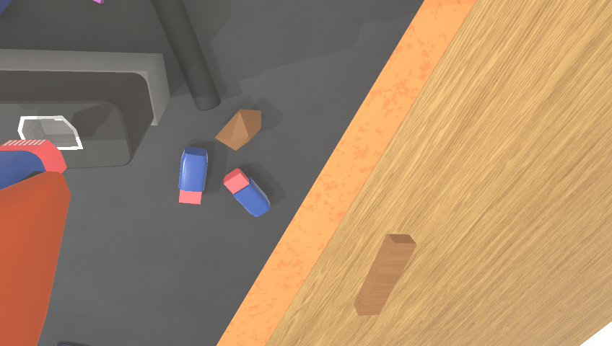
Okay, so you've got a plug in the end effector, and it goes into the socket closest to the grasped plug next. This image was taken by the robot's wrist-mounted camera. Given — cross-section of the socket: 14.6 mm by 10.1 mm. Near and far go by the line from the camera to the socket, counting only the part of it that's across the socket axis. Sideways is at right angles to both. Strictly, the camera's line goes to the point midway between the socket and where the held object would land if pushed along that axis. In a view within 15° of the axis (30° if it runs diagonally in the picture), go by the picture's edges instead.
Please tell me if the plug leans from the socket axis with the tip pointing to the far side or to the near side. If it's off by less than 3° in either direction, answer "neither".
neither
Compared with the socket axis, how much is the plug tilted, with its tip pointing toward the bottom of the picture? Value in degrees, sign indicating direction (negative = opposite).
1
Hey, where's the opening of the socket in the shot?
(49, 133)
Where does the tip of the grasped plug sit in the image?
(35, 154)
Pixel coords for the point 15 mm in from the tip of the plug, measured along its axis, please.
(4, 179)
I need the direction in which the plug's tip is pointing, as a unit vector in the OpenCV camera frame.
[-0.19, -0.52, 0.83]
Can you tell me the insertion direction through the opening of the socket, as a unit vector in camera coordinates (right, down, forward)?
[-0.22, -0.52, 0.82]
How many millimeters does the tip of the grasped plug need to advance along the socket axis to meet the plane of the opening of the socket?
10.9 mm
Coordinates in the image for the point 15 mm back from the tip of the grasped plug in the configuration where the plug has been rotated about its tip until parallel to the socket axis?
(7, 179)
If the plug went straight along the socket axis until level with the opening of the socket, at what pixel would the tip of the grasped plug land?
(52, 139)
